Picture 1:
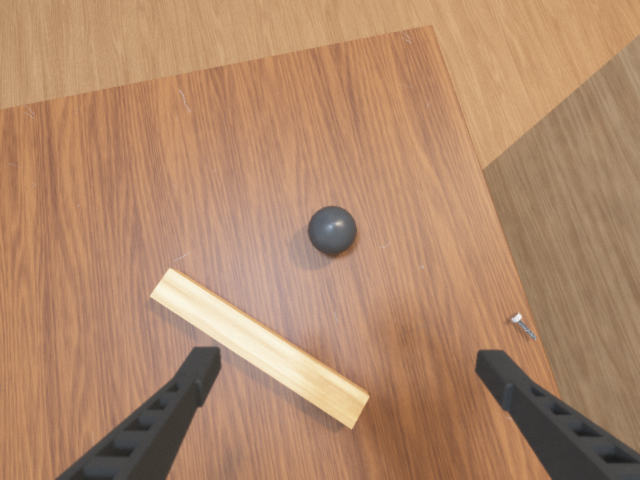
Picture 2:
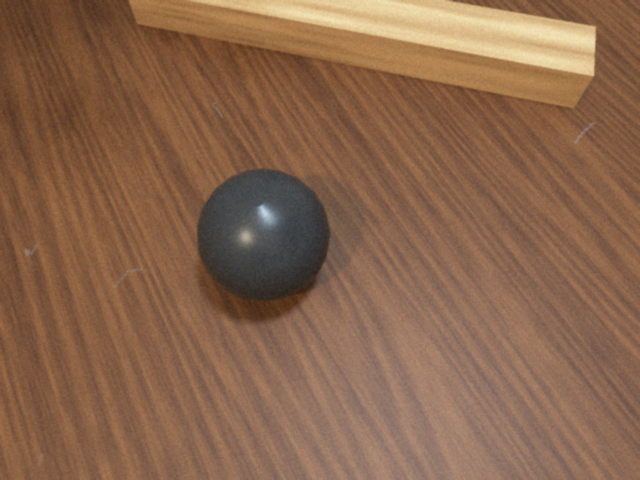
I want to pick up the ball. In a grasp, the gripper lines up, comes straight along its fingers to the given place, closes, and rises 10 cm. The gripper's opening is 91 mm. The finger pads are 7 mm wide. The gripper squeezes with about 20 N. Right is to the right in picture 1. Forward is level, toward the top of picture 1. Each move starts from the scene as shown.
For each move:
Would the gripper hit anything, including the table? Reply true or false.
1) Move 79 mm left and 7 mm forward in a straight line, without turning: false
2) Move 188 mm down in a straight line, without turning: true
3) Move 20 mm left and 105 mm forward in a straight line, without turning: false
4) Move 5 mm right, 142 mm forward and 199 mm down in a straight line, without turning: true
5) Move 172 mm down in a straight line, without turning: true
